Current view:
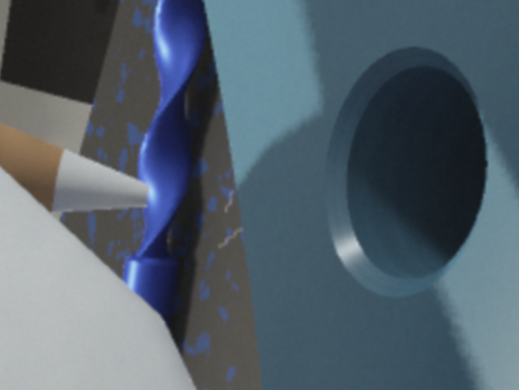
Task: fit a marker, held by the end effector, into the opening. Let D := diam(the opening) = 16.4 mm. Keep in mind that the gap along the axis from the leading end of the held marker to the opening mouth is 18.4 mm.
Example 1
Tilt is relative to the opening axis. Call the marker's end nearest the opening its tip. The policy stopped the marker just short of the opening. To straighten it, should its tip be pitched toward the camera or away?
Its tip should be pitched away from the camera.
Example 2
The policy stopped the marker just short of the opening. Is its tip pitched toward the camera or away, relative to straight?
Its tip is pitched toward the camera.
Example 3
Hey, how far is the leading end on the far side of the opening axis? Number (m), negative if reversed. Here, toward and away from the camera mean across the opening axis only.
0.007
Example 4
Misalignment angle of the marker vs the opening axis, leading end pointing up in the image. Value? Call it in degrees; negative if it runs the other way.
-4.4
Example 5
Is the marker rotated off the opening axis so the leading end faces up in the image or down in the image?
down
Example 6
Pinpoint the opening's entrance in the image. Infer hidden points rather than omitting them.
(400, 171)
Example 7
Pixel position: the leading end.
(148, 196)
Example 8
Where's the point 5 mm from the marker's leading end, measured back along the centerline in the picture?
(83, 185)
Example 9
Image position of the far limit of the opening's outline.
(335, 169)
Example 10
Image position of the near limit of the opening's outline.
(474, 174)
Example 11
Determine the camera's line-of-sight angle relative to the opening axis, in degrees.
47.4 deg
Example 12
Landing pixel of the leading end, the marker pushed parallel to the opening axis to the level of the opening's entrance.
(337, 208)
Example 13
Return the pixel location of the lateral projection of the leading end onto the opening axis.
(206, 156)
